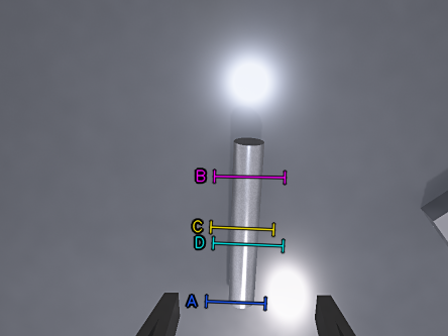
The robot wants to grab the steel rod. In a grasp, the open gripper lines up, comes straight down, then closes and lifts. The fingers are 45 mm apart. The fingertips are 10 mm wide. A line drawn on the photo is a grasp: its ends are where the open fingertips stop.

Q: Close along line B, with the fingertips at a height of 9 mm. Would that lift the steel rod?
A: Yes
